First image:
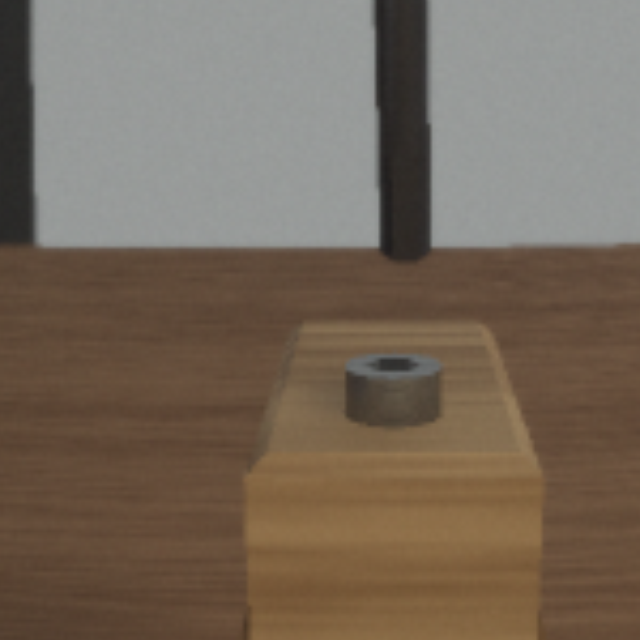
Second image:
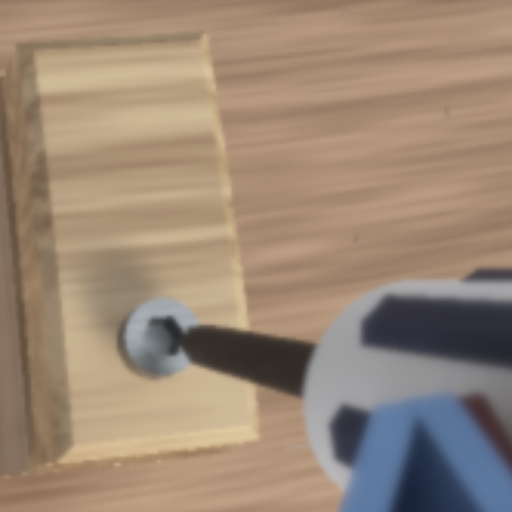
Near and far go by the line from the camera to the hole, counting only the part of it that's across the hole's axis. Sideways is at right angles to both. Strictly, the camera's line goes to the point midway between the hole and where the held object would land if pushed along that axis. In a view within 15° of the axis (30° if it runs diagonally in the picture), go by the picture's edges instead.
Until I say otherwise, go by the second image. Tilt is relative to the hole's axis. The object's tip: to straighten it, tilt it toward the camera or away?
Toward, by 5°.

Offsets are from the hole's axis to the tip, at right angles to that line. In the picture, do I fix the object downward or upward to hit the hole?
Fix it upward in the picture.

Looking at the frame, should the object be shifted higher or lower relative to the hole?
Higher

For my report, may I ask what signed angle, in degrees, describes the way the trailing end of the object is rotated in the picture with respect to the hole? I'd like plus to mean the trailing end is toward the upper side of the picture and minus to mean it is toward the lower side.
-9°

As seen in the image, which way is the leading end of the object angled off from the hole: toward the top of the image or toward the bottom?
top

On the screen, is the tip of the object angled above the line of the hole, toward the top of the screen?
Yes
